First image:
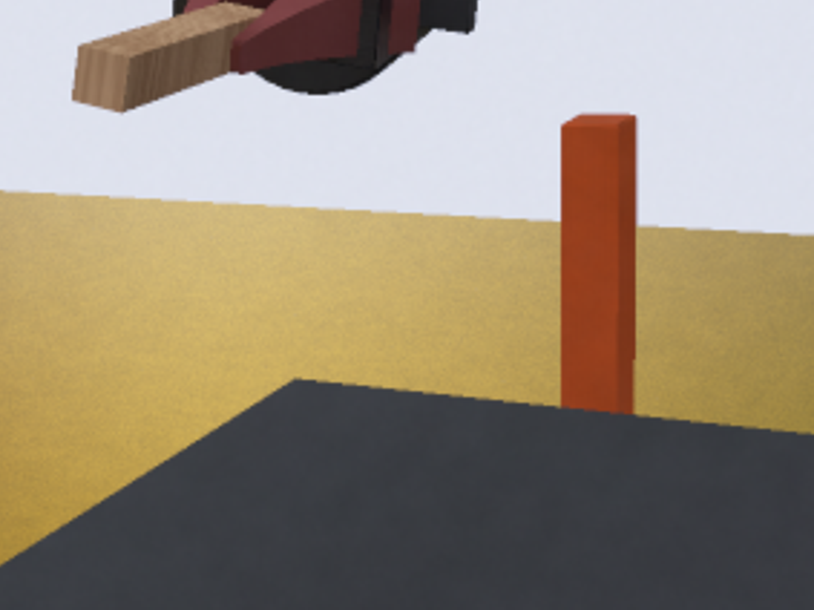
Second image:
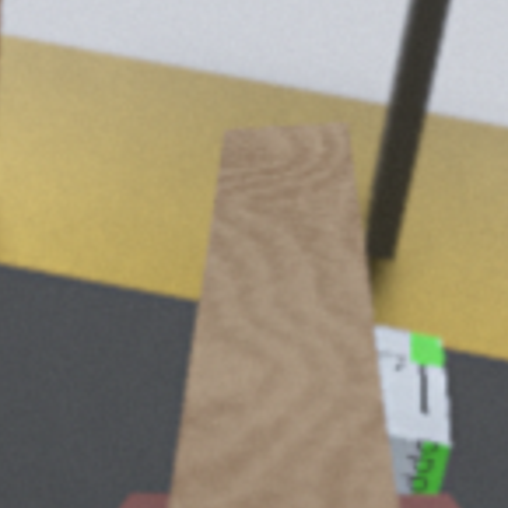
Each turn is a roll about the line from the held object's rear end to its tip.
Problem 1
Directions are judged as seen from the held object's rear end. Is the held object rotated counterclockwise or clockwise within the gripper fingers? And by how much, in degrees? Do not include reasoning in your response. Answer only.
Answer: counterclockwise, 3°

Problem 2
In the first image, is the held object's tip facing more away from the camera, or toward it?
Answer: toward

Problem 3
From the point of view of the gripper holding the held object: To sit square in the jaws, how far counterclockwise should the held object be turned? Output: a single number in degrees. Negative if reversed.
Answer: -3

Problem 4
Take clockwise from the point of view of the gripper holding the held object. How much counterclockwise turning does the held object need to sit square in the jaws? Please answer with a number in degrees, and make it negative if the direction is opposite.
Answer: -3
